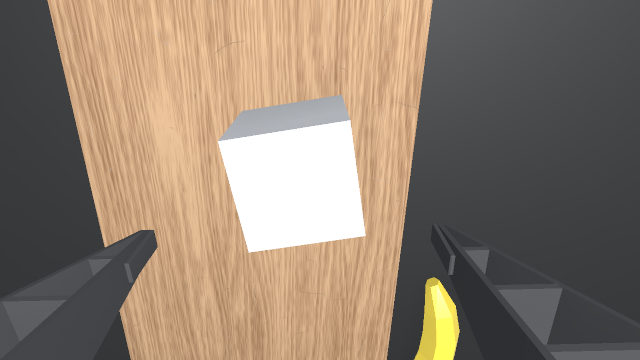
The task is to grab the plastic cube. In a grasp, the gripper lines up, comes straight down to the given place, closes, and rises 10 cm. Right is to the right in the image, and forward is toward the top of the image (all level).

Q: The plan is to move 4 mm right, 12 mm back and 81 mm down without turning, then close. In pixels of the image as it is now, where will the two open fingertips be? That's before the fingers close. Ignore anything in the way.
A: [222, 180] and [395, 176]

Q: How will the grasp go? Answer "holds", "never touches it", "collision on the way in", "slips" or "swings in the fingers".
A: holds

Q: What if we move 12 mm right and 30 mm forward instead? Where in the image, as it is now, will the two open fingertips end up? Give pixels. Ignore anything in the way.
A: [177, 160] and [477, 153]

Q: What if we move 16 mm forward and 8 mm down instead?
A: [157, 188] and [430, 182]

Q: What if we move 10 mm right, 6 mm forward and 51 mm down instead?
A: [216, 169] and [423, 164]
